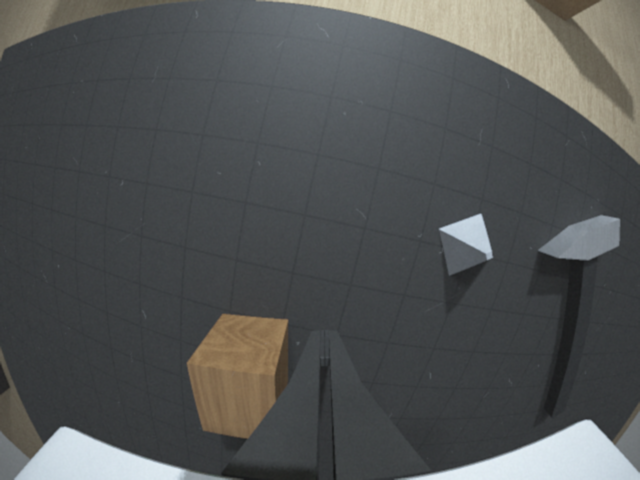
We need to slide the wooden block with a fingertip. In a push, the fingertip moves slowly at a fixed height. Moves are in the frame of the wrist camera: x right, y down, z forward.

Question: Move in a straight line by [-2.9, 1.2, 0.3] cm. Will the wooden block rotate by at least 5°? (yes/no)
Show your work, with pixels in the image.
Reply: The push goes from [324, 334] to [274, 351].
In the image, it goes mostly left.
The center of mass is at [246, 374]. Projected to the push's height, it's at [252, 358].
The push's line passes through the center of mass.
Pushing left, through the center of mass, slides it with almost no turn.
Answer: no
